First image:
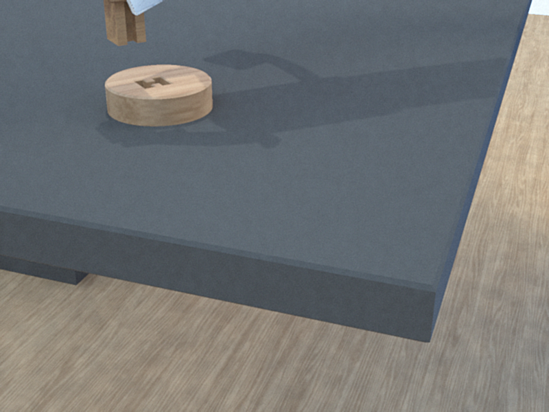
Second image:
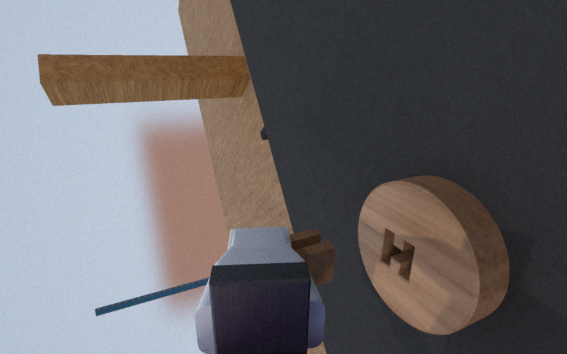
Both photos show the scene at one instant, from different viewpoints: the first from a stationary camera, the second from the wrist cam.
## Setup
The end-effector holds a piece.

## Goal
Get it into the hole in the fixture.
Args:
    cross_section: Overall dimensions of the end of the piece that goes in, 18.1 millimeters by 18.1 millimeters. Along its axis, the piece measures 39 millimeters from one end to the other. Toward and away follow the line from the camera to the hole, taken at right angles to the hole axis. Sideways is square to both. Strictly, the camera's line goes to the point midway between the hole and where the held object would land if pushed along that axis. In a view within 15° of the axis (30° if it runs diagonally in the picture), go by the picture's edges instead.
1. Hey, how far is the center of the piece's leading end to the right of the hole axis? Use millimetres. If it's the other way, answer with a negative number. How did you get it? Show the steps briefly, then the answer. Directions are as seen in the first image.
Tip at (126, 40), hole at (152, 82)
Gap along the axis ≈ 29.9 mm
Pushed straight in, it lands at (130, 86)
Its miss has a component of 22.7 px to the left
Scale that way ≈ 1.58 px/mm
Offset = 22.7 / 1.58 = 14.4 mm
=> -14.4
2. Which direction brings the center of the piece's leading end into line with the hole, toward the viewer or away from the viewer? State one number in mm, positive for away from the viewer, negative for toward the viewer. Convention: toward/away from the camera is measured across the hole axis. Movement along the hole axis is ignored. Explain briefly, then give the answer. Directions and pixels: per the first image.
The first image: tip at (126, 40), hole at (152, 82)
The second image: tip at (323, 253), hole at (395, 254)
Let g be the gap along the axis, d the offset away from the first image's camera, and s the offset to the right in the first image
s ≈ -14.4 mm
In the first image it looks 26.2 mm out along the axis: 0.95 g + 0.31 d = 26.2
In the second image it looks 30.9 mm out along the axis: 0.77 g - 0.58 d - 0.26 s = 30.9
Solving: g = 29.9 mm, d = -7.1 mm
=> 7.1
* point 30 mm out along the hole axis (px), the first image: (149, 36)
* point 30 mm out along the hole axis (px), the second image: (343, 271)
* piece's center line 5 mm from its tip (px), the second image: (314, 256)
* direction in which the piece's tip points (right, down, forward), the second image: [0.90, -0.16, 0.40]
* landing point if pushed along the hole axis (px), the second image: (372, 239)
